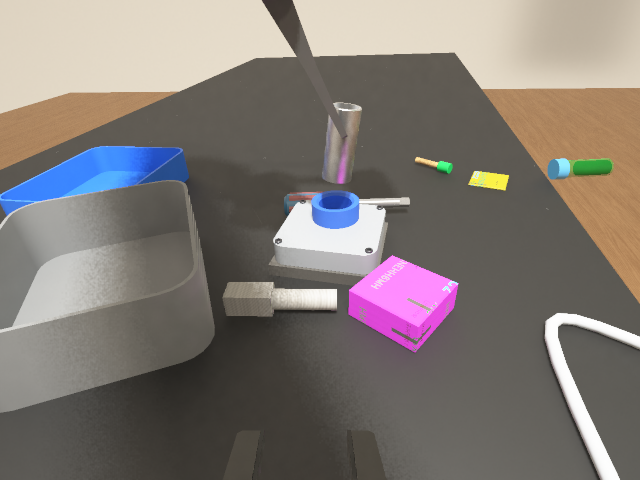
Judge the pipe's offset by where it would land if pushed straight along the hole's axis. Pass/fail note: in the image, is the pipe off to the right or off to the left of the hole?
Off to the right
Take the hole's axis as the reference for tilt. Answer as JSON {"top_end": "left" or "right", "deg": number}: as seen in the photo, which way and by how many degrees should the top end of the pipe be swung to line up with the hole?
{"top_end": "left", "deg": 8.0}
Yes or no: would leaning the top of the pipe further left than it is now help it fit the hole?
yes
